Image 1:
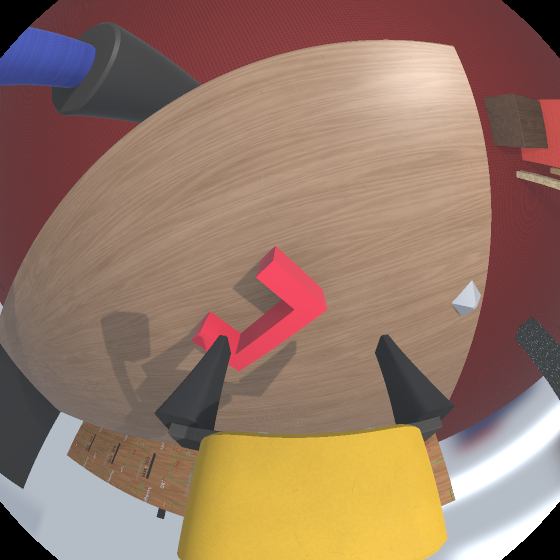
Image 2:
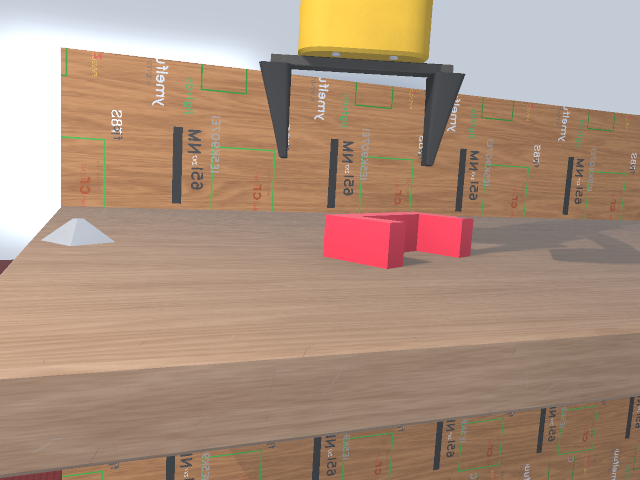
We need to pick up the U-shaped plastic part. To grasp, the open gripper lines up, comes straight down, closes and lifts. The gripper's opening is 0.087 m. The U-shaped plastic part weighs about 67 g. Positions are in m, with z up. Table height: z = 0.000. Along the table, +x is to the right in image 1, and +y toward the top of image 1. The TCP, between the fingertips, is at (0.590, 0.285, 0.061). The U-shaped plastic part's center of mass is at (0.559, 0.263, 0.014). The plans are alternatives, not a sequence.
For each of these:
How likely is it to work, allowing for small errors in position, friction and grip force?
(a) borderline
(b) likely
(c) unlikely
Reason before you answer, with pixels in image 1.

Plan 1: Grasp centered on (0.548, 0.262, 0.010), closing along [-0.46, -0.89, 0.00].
Open fingertips: (231, 351) and (271, 278)
Their height above the table: 0.010 m
Way in: a finger hits the U-shaped plastic part at (279, 293).
Answer: c

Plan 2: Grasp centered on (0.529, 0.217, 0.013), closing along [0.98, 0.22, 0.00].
Open fingertips: (193, 359) and (276, 352)
Their height above the table: 0.013 m
Way in: clear.
The fingers overlap it by 0.014 m from their tips.
They only catch its edge, so the first finger pushes it aside.
Answer: c

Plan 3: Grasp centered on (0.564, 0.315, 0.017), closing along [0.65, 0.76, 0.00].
Open fingertips: (227, 303) and (309, 215)
Their height above the table: 0.017 m
Way in: clear.
The fingers overlap it by 0.010 m from their tips.
Width at the pads: 0.015 m
Once gripped, the pads press on it head-on.
Weight: about 67 g
Center of mass: (261, 321), 0.052 m horizontally from the middle of where it's gripped
The pads can hold that.
Answer: b
